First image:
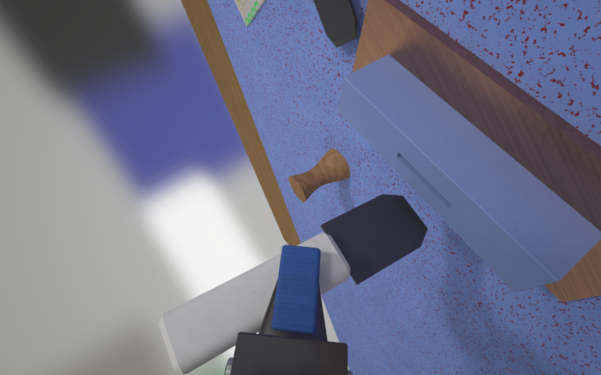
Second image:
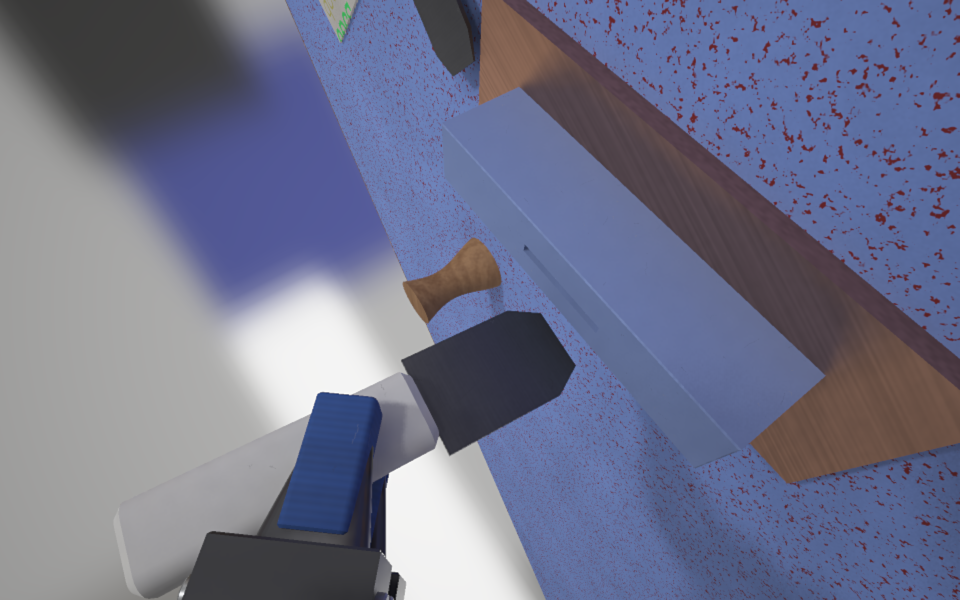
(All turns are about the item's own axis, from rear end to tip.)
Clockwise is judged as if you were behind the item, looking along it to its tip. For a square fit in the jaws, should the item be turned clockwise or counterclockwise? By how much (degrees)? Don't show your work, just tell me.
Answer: 7 degrees counterclockwise
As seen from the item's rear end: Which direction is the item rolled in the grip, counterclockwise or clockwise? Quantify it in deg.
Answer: 7 degrees clockwise
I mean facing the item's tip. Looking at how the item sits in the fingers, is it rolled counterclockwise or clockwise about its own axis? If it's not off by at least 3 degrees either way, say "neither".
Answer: Counterclockwise
